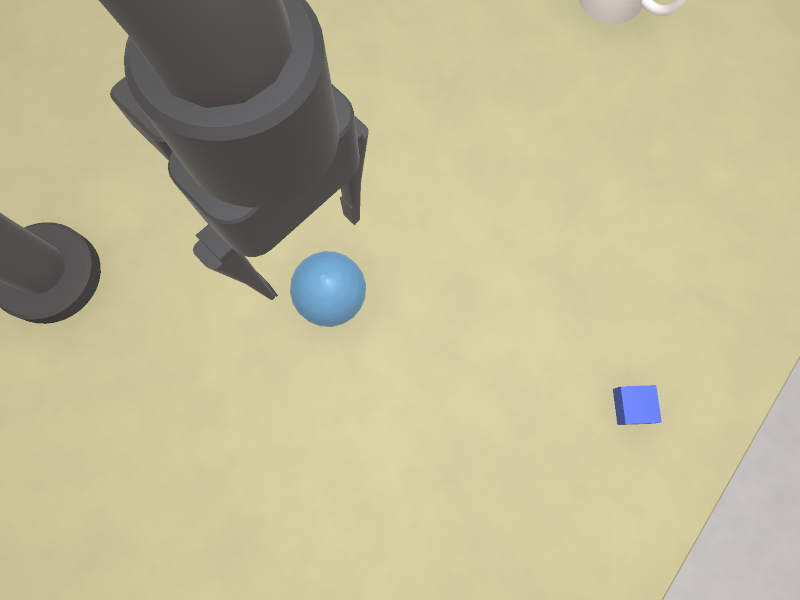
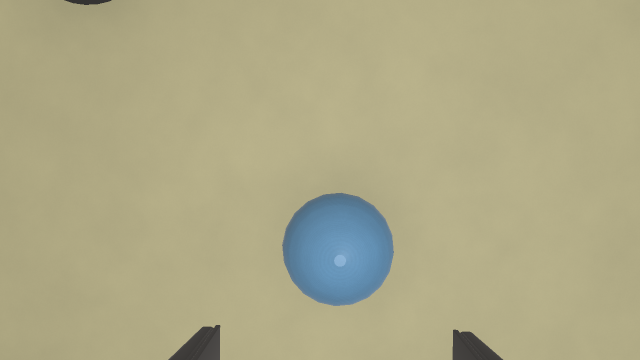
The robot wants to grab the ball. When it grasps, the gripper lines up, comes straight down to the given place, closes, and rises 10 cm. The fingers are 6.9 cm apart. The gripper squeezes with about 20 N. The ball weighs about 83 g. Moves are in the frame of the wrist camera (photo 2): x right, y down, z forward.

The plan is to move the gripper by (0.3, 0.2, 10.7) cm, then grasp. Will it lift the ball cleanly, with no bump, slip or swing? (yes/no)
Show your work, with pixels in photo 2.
Open fingertips: (273, 269) and (394, 271)
Their height above the table: 3.7 cm
Way in: clear.
The fingers overlap it by 2.6 cm from their tips.
Width at the pads: 6.0 cm
Once gripped, the pads press on it about 15° from head-on.
Weight: about 83 g
Center of mass: (337, 247), 1.2 cm horizontally from the middle of where it's gripped
The pads can hold that.
Answer: yes
